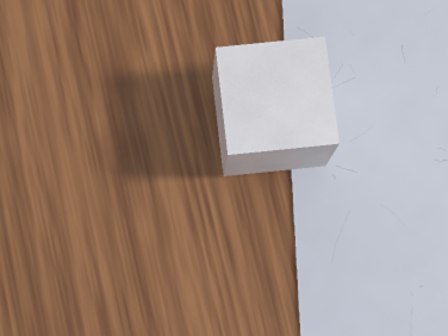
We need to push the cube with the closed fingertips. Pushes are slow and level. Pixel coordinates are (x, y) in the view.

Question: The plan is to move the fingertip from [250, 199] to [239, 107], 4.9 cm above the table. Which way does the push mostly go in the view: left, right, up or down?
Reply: up

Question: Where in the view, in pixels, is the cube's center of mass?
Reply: [272, 108]

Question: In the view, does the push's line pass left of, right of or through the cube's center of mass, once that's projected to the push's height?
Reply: Left of it

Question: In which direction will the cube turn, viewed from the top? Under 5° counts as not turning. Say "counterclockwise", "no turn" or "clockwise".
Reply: clockwise
